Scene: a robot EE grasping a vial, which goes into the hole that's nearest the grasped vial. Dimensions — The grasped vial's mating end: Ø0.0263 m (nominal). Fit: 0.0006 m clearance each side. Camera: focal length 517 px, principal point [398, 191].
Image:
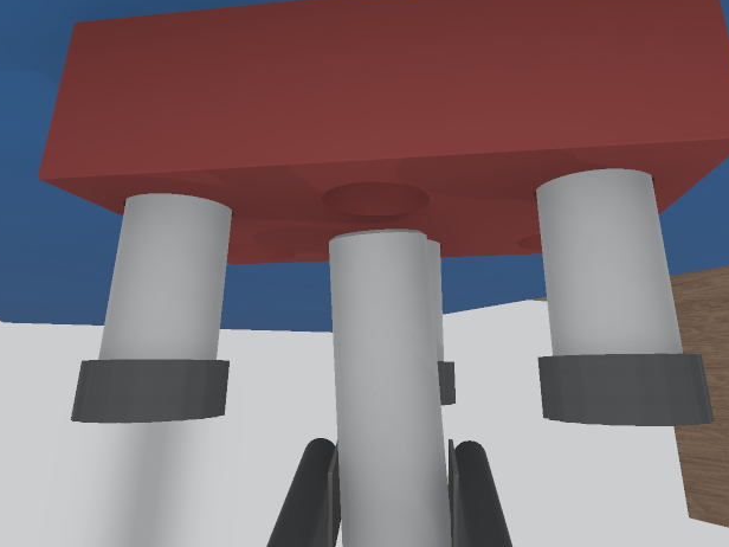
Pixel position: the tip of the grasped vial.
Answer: [377, 235]
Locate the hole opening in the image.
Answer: [376, 200]
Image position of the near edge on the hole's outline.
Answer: [376, 181]
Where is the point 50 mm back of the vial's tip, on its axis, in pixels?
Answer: [390, 435]
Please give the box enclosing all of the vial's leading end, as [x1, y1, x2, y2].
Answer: [333, 229, 421, 241]
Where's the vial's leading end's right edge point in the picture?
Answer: [421, 232]
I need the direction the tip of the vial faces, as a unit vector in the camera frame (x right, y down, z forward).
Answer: [-0.07, -0.98, 0.21]
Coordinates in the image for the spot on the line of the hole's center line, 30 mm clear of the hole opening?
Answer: [375, 321]
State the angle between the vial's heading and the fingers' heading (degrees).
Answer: 77°
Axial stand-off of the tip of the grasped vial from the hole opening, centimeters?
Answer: 0.67 cm
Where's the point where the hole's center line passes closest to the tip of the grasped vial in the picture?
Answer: [375, 225]
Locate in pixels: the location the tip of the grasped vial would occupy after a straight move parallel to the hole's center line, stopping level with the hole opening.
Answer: [377, 211]
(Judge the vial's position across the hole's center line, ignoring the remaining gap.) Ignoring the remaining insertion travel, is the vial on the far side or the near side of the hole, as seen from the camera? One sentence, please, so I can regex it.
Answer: It is on the far side.
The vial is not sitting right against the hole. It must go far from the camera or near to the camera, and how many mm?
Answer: Near to the camera, by 10.1 mm.
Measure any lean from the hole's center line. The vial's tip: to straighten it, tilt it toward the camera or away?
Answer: Away, by 7°.
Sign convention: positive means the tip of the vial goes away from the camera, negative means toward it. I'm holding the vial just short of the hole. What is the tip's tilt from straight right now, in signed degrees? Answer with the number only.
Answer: -7
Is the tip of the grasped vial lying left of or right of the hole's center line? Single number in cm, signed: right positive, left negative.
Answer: 0.05
